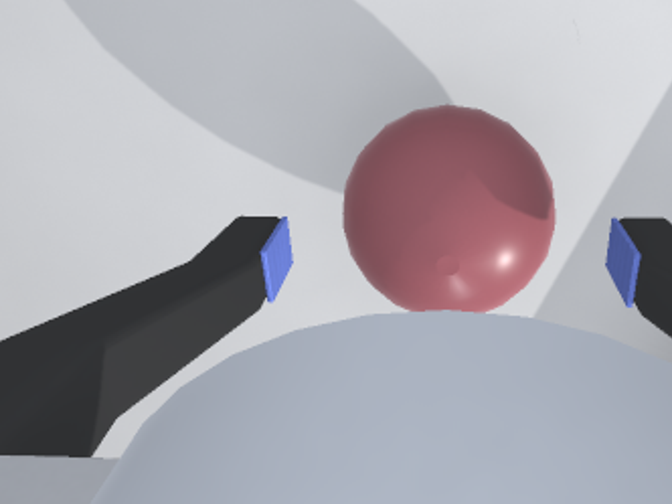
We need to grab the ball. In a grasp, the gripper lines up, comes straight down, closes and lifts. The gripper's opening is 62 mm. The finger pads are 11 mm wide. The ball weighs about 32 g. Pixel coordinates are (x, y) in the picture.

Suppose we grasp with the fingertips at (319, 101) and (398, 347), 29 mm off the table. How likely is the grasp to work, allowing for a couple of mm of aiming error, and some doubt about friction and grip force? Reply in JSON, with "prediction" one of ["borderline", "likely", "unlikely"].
{"prediction": "unlikely"}
